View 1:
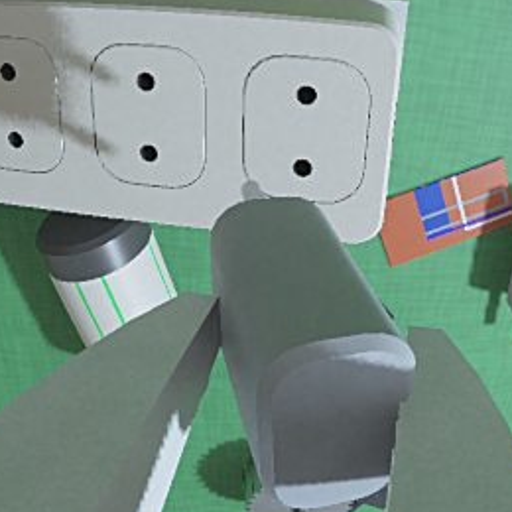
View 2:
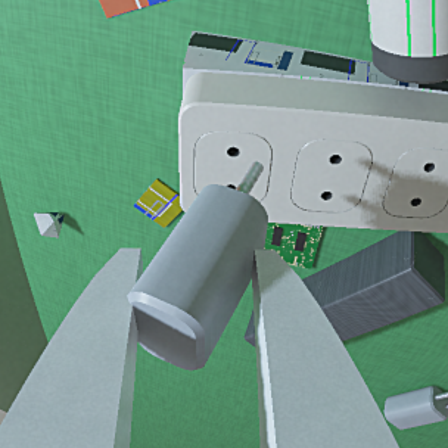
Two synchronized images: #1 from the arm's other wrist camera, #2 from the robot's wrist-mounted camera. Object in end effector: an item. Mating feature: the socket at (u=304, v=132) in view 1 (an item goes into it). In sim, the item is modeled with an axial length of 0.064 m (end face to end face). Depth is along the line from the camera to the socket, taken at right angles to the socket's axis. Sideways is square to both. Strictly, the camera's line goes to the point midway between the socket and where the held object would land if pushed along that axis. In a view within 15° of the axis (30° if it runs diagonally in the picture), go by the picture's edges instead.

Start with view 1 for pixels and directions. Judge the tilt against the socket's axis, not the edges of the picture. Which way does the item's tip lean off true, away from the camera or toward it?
Away
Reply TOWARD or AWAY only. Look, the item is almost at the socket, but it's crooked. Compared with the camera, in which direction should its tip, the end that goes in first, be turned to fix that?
TOWARD
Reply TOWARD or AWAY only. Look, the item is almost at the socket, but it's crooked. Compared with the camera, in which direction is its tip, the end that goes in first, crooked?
AWAY
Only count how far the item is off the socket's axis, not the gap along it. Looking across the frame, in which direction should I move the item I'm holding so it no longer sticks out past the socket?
To the right.
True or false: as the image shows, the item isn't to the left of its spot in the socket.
False
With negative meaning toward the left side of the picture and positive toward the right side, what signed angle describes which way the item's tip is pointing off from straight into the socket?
-19.4°
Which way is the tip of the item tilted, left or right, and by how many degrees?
Left, 19.4 degrees
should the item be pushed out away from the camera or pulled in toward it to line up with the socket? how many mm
pulled in toward the camera, 15.3 mm
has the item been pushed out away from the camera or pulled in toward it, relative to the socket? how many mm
pushed out away from the camera, 15.3 mm
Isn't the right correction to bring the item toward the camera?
Yes
